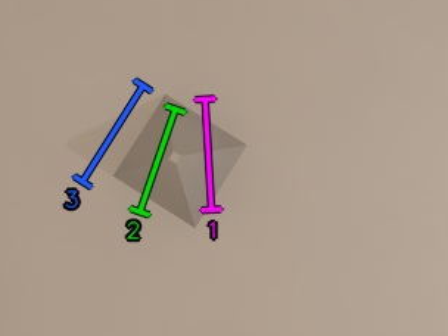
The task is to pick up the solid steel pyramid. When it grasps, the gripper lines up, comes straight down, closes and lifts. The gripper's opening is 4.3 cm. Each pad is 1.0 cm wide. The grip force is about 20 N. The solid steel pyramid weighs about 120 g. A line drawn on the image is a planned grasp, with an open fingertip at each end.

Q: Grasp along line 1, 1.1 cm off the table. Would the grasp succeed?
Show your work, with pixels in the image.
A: Open fingertips: [205, 99] and [211, 209]
Way in: clear.
The fingers overlap it by 1.1 cm from their tips.
They meet a corner or a slope.
That's too steep for friction to hold.
Answer: No.
